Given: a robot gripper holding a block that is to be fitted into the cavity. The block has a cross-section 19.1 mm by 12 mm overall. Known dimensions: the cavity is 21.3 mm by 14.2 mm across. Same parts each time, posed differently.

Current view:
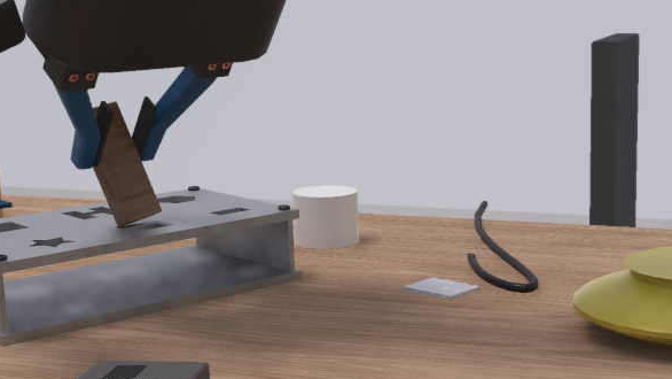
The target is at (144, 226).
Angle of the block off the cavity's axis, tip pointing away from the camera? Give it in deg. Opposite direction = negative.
-13
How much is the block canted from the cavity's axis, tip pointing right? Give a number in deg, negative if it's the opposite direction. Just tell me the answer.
18
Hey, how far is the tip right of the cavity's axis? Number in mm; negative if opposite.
-1.8
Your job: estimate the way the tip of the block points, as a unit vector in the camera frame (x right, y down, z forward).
[0.36, 0.92, 0.13]

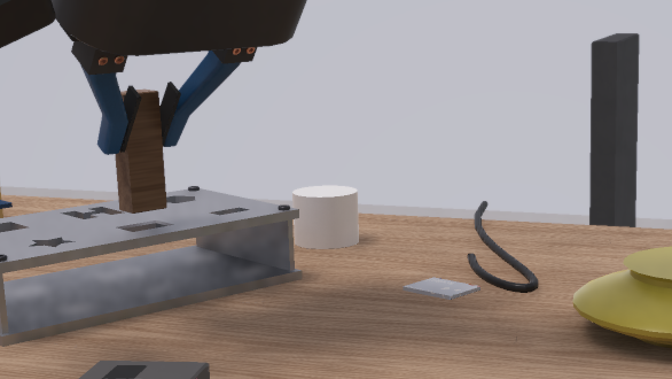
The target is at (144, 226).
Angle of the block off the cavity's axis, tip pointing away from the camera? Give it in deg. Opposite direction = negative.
0
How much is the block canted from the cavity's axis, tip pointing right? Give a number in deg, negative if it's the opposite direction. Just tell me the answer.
0
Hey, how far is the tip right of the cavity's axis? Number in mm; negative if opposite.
0.0
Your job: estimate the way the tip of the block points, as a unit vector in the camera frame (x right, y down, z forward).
[0.01, 0.96, 0.27]

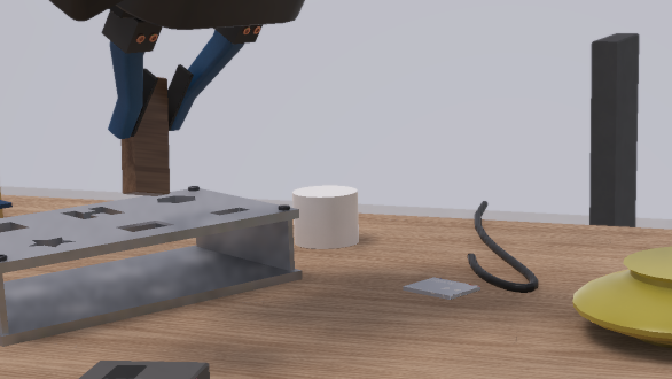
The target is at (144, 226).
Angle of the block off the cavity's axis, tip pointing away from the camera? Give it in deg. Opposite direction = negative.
-17
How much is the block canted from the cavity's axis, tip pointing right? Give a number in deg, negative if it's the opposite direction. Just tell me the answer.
-3
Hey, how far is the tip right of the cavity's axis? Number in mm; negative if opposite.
1.9
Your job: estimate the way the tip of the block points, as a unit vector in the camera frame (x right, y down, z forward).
[0.03, 1.00, -0.03]

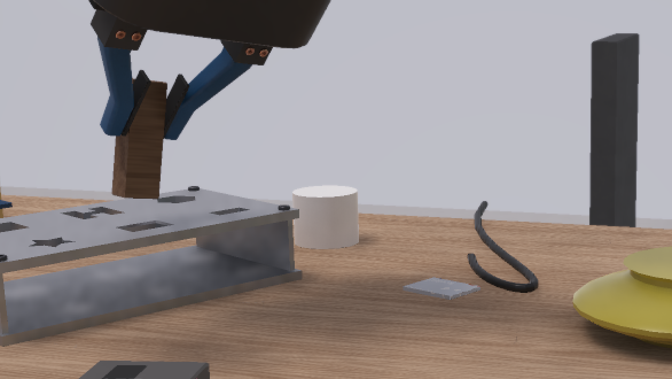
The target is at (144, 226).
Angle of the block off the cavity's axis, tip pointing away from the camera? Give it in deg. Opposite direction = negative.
-5
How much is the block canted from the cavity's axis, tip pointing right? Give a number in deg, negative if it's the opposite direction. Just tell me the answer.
-8
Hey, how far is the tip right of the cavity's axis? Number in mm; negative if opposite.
-3.4
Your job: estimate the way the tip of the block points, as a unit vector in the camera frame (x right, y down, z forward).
[-0.11, 0.98, 0.15]

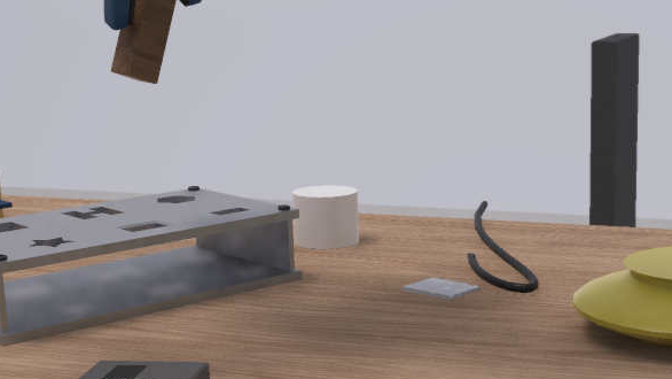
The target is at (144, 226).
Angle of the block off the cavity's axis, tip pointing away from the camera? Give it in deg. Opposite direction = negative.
-9
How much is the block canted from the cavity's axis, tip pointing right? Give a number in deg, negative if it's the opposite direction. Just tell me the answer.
-17
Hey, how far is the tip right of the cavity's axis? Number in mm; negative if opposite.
0.3
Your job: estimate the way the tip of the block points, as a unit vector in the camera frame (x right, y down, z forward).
[-0.23, 0.97, 0.04]

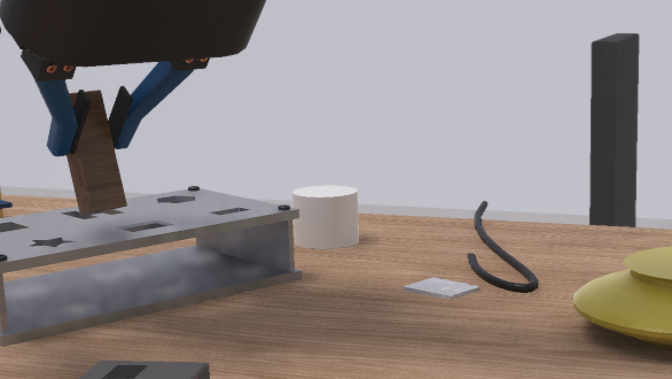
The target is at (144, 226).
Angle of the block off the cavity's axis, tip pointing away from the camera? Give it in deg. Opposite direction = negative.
-12
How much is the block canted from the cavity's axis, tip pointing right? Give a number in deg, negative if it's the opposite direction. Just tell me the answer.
8
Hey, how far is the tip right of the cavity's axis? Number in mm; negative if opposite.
-18.6
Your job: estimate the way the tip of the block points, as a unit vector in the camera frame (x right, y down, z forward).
[0.19, 0.97, 0.11]

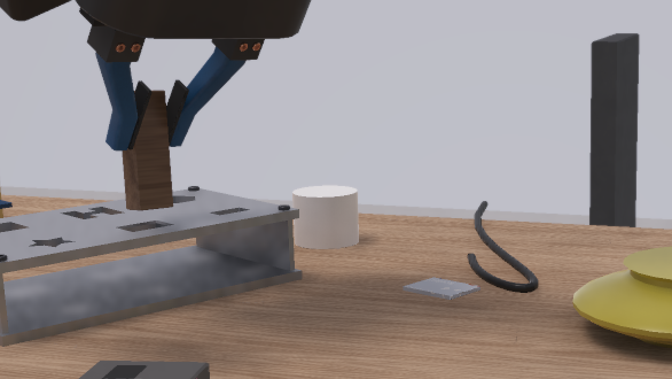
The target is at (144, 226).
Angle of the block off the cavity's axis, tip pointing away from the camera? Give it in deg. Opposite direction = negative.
-6
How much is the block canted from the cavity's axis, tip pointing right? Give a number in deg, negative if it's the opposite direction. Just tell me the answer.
0
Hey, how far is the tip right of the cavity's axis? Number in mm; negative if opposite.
3.2
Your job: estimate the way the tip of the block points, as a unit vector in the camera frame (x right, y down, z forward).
[0.03, 0.98, 0.17]

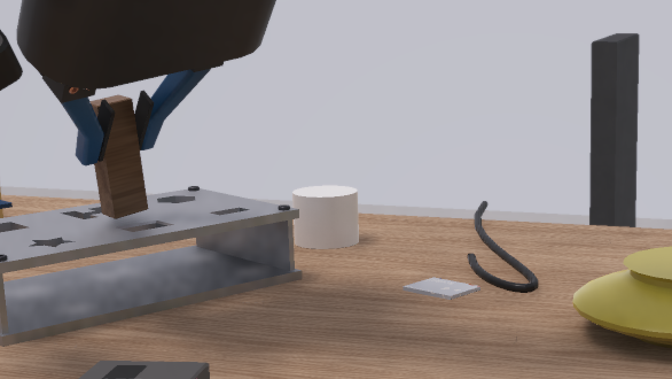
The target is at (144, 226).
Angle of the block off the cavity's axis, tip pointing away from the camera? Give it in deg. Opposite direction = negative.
7
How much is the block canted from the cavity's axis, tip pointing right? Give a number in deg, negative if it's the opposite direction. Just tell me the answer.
4
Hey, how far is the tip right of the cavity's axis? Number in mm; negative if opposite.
-8.7
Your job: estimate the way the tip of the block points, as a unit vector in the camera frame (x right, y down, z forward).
[0.03, 0.92, 0.40]
